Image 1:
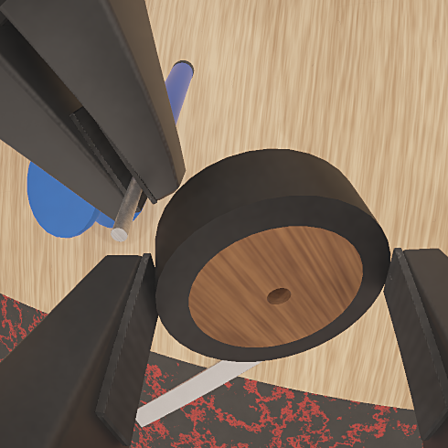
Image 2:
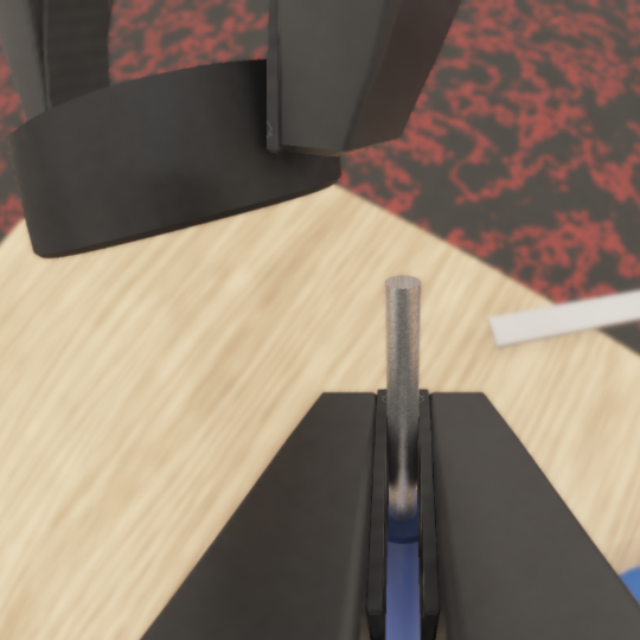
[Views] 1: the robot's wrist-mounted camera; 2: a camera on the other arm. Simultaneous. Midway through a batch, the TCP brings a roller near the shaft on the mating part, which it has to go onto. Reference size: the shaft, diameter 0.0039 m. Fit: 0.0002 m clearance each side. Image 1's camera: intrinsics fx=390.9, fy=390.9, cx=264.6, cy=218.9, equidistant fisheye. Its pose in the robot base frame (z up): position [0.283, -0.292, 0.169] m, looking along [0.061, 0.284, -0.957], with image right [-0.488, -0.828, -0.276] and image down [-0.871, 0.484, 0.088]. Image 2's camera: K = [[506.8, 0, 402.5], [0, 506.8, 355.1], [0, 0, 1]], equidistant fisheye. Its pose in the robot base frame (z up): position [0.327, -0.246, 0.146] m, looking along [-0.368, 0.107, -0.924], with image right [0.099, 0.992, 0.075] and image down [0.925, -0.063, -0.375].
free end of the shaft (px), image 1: [119, 235]
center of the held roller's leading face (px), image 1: [261, 240]
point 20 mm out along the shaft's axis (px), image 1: [97, 303]
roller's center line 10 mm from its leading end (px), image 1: [272, 276]
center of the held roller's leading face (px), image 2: [186, 209]
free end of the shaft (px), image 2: [402, 281]
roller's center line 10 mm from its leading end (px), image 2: [173, 136]
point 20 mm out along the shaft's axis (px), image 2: [402, 87]
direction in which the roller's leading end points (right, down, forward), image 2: [0.11, 0.89, 0.44]
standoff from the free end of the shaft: 5.8 mm
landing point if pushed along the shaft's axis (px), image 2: [193, 250]
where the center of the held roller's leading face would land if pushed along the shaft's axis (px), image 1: [259, 223]
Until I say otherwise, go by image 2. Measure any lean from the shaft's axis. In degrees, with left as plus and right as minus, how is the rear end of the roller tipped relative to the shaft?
+5°
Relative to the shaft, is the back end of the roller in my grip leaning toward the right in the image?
No
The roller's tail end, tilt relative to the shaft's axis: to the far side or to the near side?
far side
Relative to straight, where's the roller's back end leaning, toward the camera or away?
It's leaning away from the camera.
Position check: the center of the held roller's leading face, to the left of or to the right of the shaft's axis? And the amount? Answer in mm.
24.4 mm left
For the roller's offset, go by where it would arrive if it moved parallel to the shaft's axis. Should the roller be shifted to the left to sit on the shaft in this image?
No
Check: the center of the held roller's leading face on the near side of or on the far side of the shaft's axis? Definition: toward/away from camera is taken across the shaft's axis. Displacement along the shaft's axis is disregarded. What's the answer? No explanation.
far side
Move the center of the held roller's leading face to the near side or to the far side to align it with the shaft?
near side
